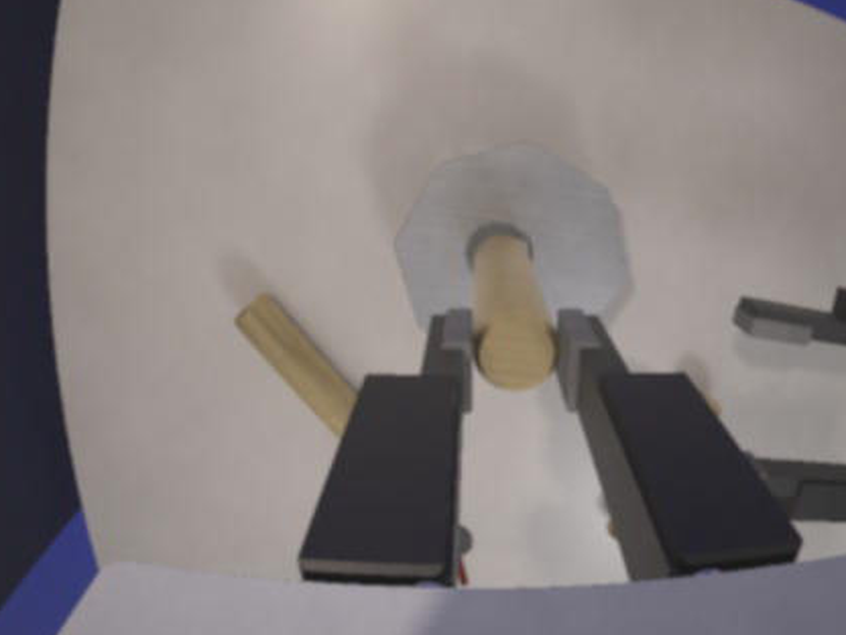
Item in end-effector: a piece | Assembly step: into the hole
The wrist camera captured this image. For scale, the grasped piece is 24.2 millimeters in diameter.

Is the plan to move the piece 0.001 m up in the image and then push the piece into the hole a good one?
Yes. It's already straight, so go ahead.
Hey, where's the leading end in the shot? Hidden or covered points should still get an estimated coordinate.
[501, 261]
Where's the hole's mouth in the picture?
[499, 253]
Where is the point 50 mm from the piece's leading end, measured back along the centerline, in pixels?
[507, 295]
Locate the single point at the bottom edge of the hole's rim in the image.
[498, 282]
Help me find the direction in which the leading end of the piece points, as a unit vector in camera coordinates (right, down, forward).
[0.00, -0.36, 0.93]
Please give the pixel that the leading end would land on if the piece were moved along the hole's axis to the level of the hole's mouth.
[500, 256]
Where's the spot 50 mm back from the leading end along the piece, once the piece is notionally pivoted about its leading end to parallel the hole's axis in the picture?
[507, 295]
